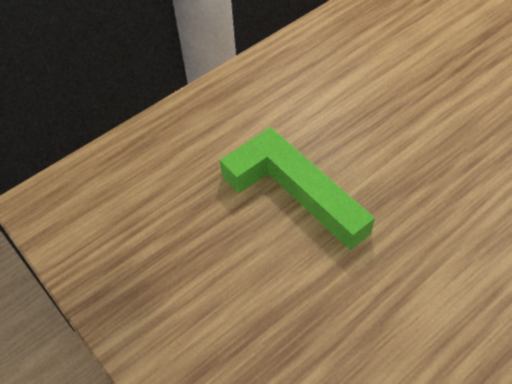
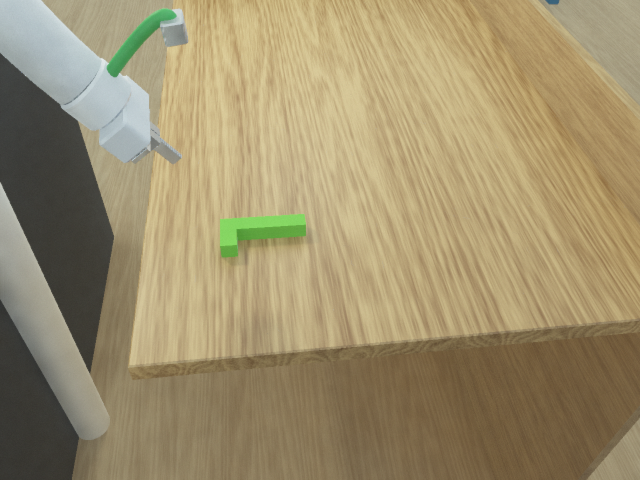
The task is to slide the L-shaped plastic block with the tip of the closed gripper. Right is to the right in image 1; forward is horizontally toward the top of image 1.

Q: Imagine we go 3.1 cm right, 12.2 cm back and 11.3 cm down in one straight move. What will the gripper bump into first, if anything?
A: Nothing
